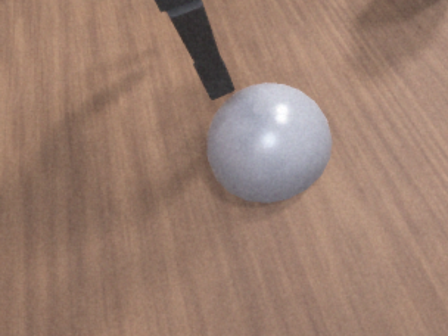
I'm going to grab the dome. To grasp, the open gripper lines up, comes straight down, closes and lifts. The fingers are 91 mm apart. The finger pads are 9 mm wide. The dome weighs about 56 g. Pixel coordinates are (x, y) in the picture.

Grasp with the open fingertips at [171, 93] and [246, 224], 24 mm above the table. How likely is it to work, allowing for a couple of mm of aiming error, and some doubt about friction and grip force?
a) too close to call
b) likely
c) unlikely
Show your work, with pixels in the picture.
Way in: clear.
Between the pads: nothing. They close 2 mm to the side of it.
Answer: c
